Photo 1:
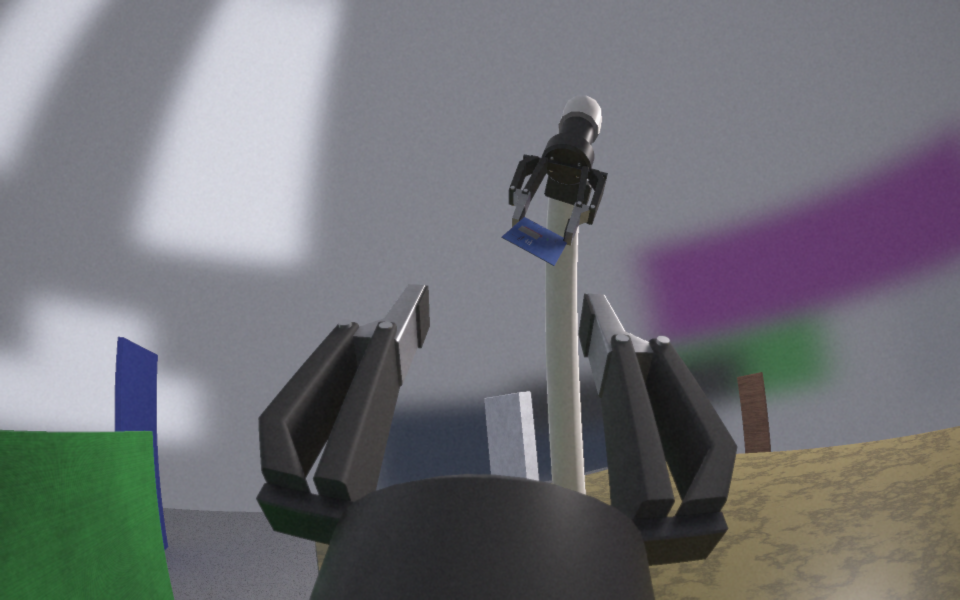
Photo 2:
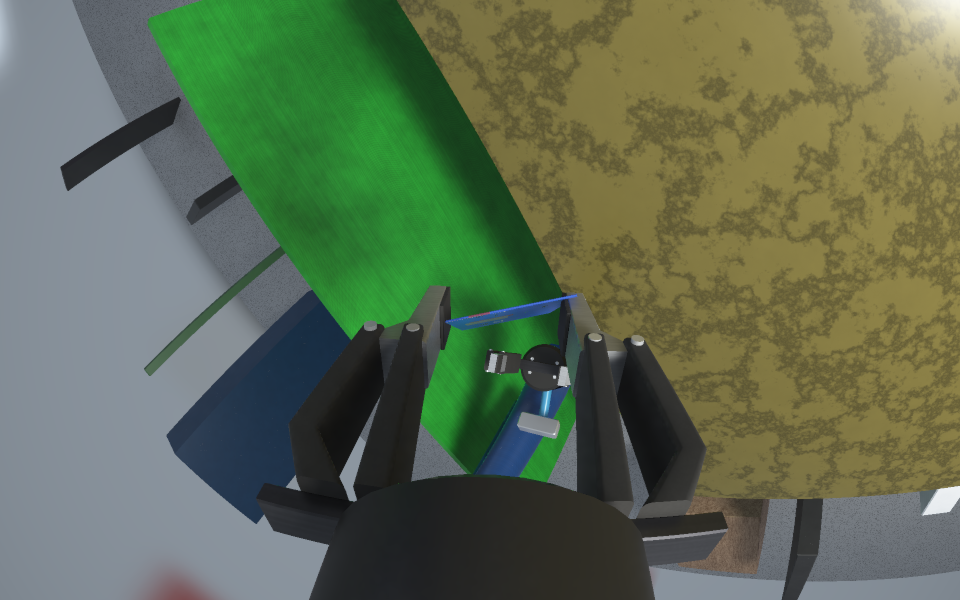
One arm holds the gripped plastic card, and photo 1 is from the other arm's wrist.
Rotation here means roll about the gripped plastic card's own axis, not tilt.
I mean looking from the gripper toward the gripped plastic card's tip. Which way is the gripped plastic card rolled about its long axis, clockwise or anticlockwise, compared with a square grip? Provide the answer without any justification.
anticlockwise
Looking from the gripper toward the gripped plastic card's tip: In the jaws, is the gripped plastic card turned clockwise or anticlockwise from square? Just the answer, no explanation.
anticlockwise
